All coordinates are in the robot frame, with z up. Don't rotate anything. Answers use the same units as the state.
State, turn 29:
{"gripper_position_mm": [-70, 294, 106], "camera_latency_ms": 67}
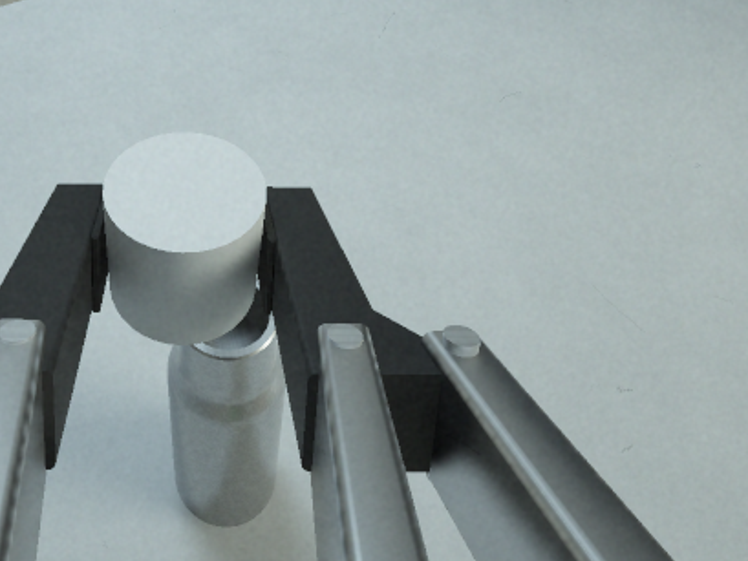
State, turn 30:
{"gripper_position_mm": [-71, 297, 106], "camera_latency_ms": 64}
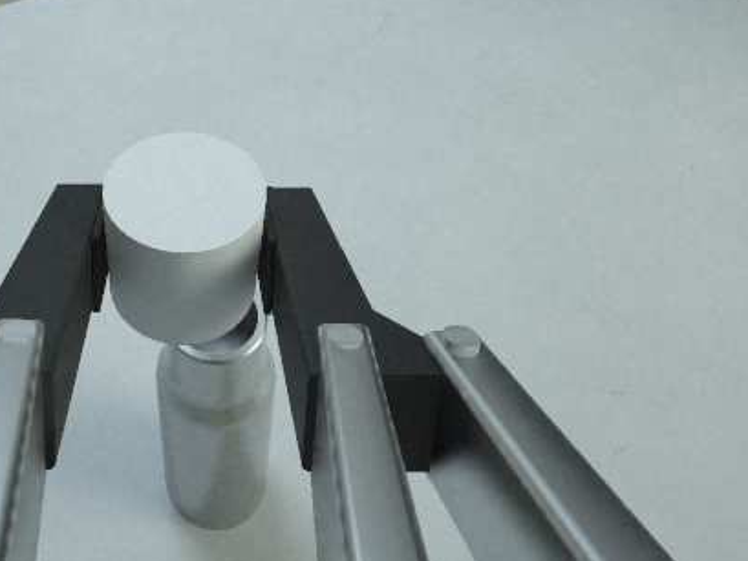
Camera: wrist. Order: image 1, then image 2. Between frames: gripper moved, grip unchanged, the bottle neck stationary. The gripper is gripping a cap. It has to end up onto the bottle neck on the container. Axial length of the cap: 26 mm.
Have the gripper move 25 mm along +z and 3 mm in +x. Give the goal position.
[-68, 297, 131]

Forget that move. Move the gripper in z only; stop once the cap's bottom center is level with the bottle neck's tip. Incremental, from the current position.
[0, 0, -22]

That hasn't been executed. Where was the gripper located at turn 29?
[-70, 294, 106]

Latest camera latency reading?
64 ms
